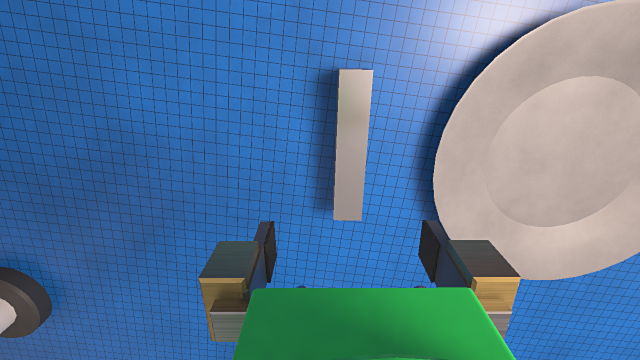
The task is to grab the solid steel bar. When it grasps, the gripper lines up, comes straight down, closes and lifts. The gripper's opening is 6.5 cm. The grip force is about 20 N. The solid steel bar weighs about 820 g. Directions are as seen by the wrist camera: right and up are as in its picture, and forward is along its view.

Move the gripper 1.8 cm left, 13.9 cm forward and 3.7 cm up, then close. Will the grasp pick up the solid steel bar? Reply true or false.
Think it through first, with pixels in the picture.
Open fingertips: [277, 167] and [349, 167]
Their height above the table: 1.7 cm
Way in: a finger hits the solid steel bar at [352, 163].
Answer: false

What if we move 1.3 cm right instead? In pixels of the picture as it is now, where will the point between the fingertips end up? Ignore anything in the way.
[376, 238]

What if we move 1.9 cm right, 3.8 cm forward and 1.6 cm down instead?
[375, 253]

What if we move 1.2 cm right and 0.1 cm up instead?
[373, 236]

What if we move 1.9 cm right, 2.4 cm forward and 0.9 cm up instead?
[378, 211]

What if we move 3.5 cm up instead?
[347, 160]

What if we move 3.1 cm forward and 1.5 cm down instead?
[342, 255]

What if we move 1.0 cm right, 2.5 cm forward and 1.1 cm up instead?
[361, 209]
